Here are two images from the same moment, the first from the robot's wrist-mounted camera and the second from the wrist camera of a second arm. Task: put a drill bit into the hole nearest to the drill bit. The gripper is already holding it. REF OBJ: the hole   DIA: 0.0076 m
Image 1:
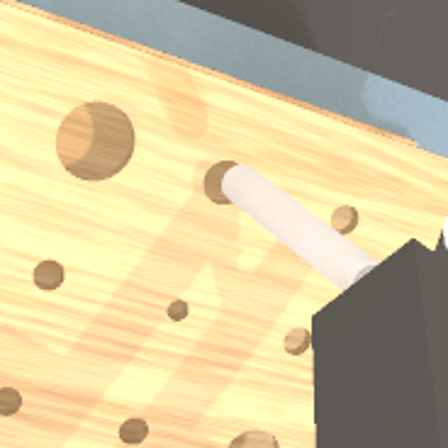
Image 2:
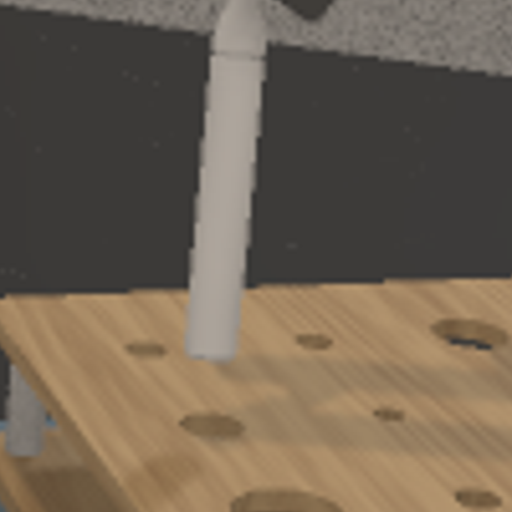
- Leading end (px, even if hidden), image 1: (236, 180)
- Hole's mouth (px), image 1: (225, 182)
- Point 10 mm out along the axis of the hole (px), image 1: (244, 198)
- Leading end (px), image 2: (209, 358)
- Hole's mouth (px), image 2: (212, 426)
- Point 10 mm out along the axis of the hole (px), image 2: (221, 348)
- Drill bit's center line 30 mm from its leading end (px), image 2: (234, 99)
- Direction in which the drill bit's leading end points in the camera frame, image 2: [-0.09, 0.99, 0.07]
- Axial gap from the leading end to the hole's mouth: 9.7 mm
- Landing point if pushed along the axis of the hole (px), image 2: (201, 435)
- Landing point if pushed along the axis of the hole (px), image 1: (218, 166)

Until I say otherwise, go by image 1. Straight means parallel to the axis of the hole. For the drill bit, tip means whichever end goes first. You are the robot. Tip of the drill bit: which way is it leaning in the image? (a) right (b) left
b

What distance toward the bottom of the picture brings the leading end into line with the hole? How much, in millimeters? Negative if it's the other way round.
2.9

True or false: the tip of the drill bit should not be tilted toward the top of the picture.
True

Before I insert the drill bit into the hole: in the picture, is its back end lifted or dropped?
Dropped
